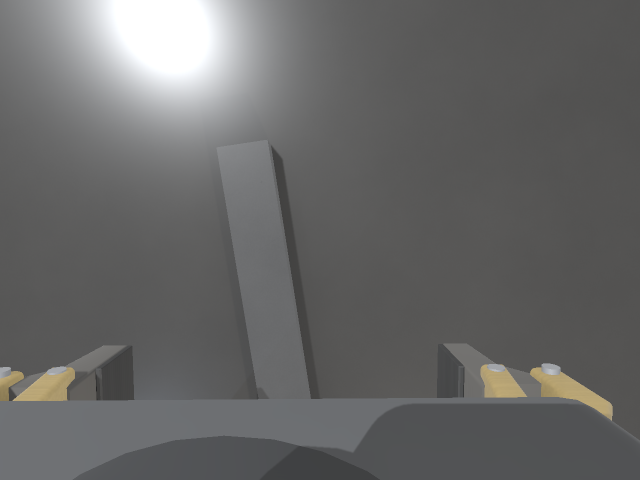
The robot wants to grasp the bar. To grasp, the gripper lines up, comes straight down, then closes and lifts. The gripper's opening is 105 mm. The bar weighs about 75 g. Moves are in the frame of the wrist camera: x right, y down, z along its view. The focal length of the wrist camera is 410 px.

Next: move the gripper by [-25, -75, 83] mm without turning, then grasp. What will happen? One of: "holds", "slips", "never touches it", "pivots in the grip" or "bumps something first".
holds

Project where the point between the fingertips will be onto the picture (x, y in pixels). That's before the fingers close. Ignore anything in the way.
[253, 186]

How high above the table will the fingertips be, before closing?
9 mm
